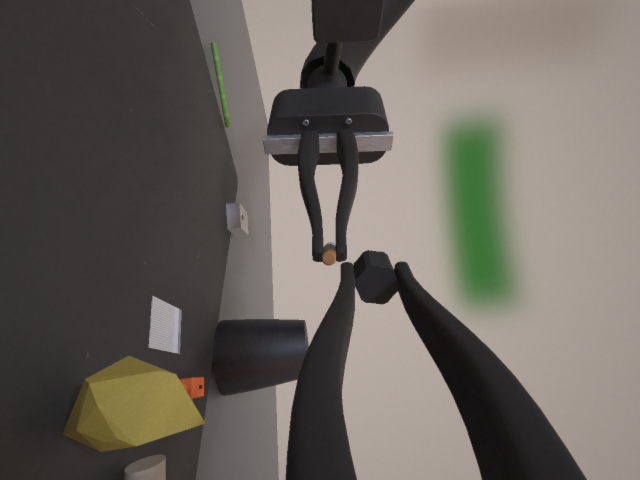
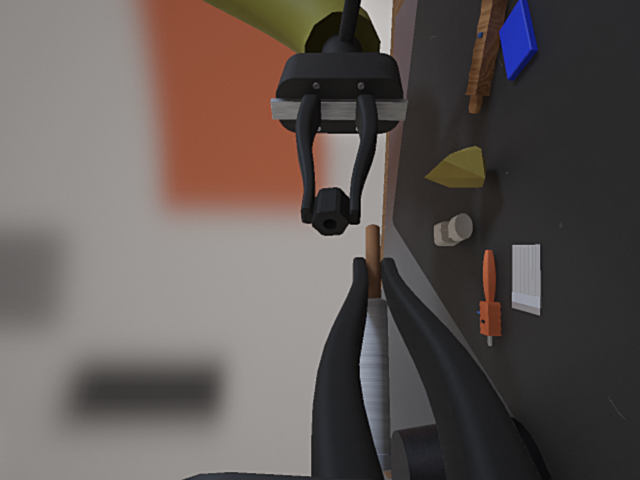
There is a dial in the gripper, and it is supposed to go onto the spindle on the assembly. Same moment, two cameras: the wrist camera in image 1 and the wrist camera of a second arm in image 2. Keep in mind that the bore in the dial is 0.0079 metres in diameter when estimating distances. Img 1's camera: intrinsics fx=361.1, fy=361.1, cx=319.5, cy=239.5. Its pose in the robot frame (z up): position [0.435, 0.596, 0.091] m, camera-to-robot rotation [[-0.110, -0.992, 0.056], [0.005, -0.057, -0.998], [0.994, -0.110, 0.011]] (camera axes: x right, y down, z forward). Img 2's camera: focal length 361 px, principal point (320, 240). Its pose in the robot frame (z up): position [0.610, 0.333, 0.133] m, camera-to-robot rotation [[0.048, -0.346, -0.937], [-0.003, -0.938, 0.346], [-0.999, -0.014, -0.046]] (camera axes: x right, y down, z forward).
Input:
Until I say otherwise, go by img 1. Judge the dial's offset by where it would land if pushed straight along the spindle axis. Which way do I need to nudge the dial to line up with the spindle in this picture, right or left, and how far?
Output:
Left, 22.9 mm
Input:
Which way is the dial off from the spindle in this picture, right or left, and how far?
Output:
Right, 22.9 mm
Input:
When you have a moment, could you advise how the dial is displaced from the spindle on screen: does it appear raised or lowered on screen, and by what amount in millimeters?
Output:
Lowered, 4.6 mm
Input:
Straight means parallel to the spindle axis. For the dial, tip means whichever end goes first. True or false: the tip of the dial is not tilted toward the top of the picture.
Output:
False
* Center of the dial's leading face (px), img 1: (372, 267)
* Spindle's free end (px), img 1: (328, 258)
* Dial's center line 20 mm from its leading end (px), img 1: (376, 285)
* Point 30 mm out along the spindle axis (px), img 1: (327, 262)
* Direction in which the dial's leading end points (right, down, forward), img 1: [0.04, -0.33, 0.94]
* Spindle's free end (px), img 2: (372, 226)
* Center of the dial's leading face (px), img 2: (330, 224)
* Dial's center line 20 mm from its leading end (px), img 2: (331, 200)
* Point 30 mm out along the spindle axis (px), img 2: (372, 178)
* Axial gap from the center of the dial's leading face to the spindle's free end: 3.3 mm
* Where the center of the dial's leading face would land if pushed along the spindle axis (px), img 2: (329, 229)
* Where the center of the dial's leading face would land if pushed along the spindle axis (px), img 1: (372, 267)
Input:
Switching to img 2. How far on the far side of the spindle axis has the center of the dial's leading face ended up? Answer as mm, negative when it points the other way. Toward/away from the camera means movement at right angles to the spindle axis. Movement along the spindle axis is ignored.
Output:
4.4
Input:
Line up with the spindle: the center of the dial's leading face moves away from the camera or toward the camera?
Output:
Toward
